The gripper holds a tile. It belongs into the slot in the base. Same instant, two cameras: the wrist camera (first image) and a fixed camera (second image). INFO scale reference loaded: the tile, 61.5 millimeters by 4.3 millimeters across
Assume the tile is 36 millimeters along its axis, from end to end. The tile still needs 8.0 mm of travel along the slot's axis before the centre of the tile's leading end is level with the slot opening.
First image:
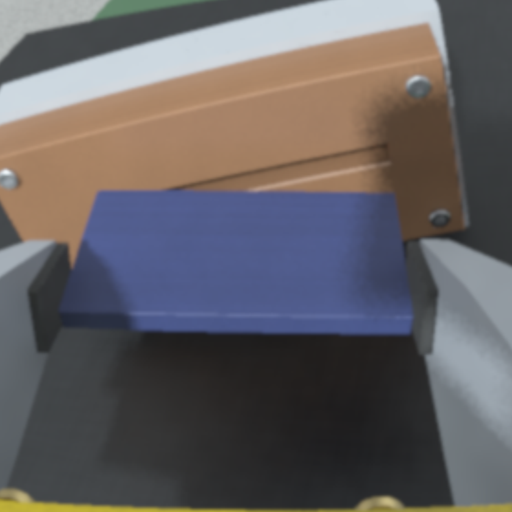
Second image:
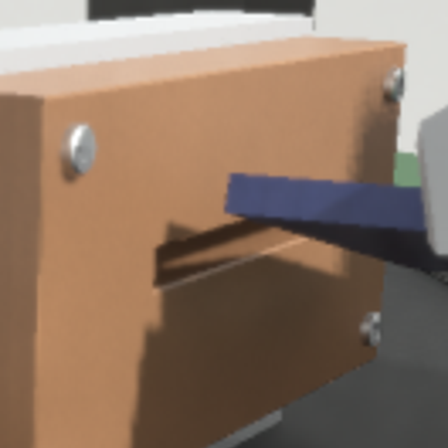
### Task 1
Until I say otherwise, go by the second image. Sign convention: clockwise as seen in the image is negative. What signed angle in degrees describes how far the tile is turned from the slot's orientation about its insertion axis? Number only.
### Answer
-14
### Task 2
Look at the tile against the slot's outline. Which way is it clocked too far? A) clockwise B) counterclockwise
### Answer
A
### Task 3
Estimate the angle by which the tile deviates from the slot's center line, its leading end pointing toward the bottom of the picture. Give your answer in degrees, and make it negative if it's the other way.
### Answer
1
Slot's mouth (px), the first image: (247, 182)
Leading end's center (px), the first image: (244, 198)
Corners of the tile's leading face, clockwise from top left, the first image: (97, 190), (394, 192), (392, 209), (100, 206)
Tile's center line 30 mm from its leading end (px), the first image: (235, 300)
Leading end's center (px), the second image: (328, 226)
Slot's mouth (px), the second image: (267, 232)
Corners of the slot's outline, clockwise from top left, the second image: (156, 248), (359, 185), (356, 219), (154, 290)
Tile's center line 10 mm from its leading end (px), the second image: (406, 233)
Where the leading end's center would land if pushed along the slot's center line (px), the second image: (269, 219)
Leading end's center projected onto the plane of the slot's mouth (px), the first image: (245, 176)
